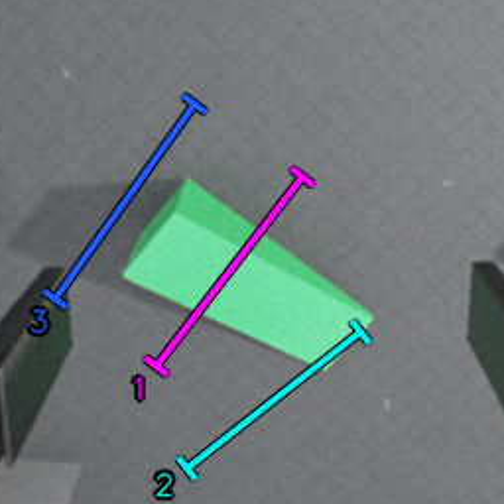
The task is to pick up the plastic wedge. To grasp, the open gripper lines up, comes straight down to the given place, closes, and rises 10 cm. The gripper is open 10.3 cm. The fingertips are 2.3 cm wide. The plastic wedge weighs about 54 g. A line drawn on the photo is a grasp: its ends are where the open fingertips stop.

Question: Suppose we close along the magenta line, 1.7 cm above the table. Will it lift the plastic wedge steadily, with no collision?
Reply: Yes
